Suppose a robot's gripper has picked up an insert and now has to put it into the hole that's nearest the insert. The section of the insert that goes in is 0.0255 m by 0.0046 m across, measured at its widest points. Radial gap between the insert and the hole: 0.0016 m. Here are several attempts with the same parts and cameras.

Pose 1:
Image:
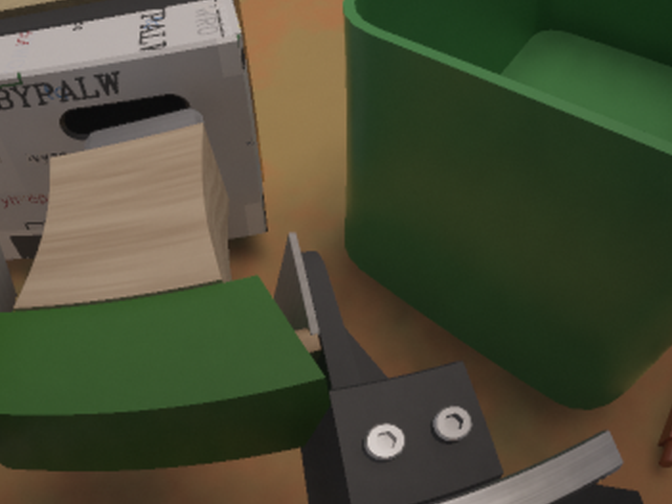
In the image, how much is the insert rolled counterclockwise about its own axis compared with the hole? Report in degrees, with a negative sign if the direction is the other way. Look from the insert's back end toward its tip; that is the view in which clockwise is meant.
6

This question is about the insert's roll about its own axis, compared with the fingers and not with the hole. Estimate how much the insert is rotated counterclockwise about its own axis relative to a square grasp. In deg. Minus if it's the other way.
16

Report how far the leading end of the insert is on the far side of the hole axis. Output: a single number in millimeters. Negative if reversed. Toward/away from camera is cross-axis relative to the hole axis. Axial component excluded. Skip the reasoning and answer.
-4.0

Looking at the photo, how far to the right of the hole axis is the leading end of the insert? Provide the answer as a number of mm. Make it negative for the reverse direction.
4.4
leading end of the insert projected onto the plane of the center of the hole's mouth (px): (144, 105)

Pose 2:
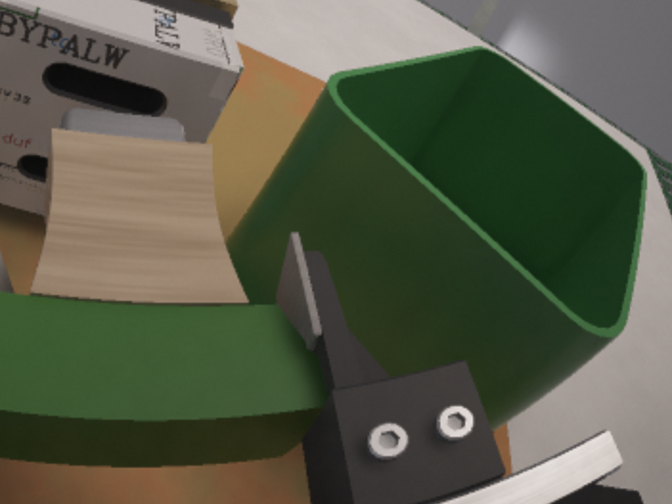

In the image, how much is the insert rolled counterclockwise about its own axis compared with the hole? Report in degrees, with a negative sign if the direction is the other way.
9

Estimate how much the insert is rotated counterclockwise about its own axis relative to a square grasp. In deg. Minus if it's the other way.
-12

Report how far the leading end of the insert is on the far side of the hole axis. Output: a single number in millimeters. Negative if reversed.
-3.4

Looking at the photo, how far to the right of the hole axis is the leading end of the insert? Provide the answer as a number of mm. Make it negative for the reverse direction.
4.4
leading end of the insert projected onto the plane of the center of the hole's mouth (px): (125, 81)

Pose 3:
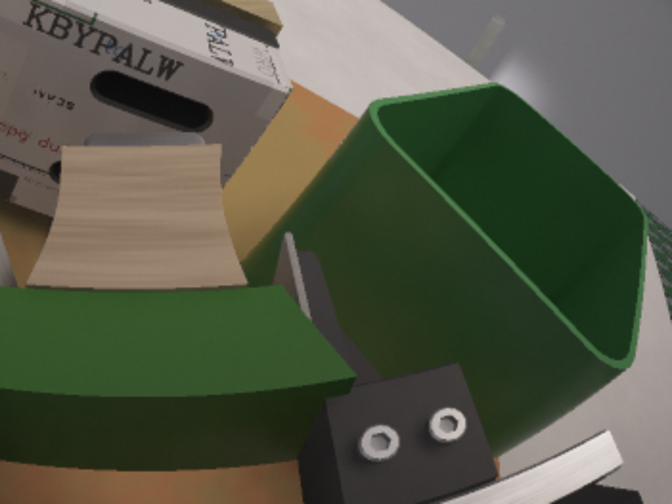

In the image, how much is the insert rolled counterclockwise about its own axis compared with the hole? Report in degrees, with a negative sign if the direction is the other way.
26

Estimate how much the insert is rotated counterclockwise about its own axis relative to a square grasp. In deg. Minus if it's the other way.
0

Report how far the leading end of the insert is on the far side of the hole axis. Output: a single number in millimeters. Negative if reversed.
1.2

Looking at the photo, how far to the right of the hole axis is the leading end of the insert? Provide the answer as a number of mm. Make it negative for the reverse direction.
-1.7
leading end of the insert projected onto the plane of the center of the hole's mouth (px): (145, 107)
